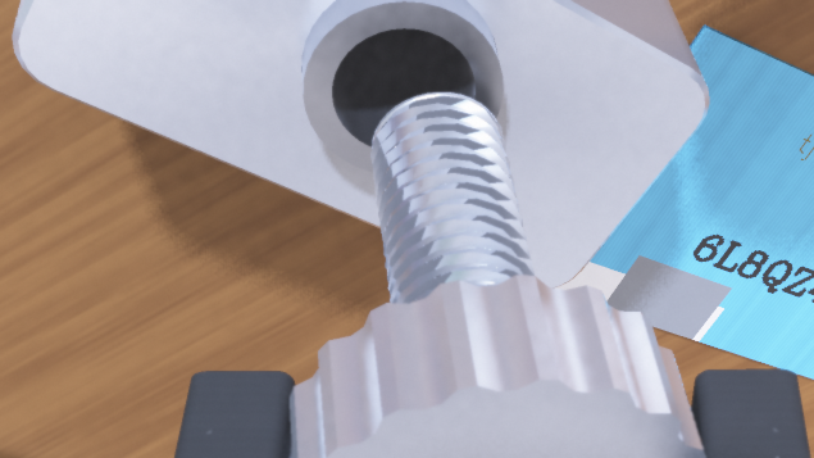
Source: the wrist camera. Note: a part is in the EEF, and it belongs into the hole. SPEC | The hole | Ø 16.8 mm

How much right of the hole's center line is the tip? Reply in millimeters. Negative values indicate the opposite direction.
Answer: 2.8
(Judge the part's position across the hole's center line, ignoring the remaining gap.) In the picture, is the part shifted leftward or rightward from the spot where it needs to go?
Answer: It's shifted rightward.
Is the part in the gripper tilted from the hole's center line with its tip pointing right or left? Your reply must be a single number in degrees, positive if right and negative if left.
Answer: 0
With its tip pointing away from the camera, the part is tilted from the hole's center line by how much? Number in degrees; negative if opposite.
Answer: -5
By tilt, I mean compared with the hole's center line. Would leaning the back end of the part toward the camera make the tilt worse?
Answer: No
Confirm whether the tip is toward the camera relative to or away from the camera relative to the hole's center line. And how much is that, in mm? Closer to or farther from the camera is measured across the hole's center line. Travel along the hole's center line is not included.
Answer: Away, 5.6 mm
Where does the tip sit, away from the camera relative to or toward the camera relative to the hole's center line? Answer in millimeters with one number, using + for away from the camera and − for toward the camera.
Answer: 5.6
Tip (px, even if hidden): (436, 143)
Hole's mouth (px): (404, 93)
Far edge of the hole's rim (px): (414, 152)
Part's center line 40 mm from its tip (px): (482, 397)
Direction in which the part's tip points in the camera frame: [-0.17, -0.74, 0.66]
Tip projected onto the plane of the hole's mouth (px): (434, 129)
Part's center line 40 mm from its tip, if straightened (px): (475, 376)
